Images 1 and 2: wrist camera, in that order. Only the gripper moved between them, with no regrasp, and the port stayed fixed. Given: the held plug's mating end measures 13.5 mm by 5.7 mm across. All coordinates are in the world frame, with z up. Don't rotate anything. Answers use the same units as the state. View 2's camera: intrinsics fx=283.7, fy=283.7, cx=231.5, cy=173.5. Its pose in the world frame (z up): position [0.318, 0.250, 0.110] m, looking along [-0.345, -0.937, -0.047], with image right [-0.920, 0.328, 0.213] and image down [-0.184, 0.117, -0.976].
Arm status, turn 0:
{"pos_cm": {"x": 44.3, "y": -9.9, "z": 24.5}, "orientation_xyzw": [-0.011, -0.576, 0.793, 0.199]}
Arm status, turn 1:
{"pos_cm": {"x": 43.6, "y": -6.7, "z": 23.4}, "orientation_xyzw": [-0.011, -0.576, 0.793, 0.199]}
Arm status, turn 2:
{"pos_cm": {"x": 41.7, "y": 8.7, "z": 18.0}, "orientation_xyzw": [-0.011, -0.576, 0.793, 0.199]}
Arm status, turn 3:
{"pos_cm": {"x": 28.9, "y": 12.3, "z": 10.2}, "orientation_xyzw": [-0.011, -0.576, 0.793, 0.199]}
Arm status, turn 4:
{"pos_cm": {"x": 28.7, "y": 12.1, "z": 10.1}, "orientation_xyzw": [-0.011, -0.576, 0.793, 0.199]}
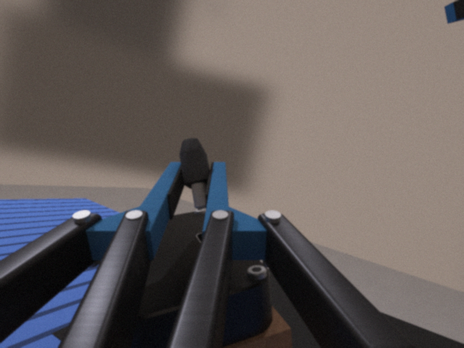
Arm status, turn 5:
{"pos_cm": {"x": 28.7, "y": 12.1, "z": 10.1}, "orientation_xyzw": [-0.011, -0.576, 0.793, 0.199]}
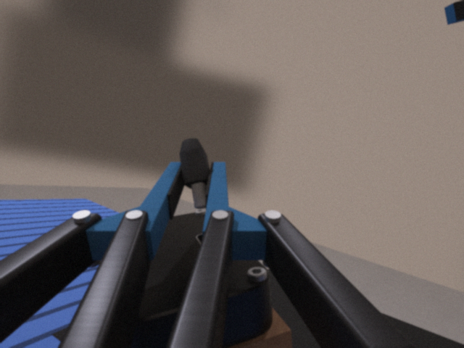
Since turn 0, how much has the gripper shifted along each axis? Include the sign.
{"x": -15.6, "y": 22.0, "z": -14.4}

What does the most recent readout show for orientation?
[-0.011, -0.576, 0.793, 0.199]
